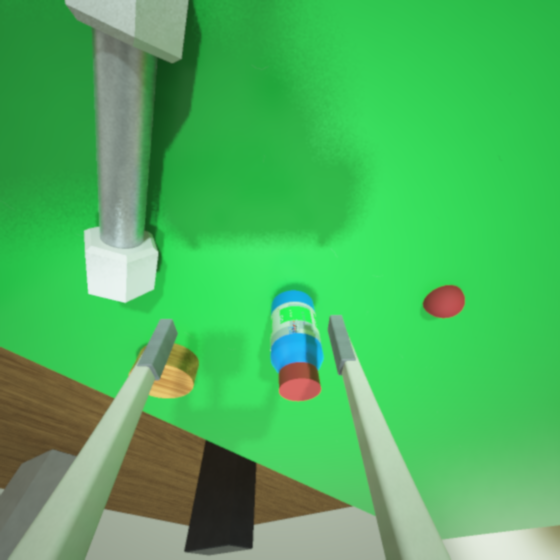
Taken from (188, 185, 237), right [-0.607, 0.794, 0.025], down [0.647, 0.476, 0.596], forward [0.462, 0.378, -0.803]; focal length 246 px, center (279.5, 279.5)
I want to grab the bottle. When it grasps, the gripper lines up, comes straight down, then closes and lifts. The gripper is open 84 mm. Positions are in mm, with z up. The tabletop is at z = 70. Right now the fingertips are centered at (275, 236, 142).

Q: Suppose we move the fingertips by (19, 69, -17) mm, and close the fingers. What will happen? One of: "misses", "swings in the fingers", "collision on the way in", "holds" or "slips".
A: holds

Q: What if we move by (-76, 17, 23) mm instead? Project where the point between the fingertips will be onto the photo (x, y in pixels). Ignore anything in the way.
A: (405, 271)
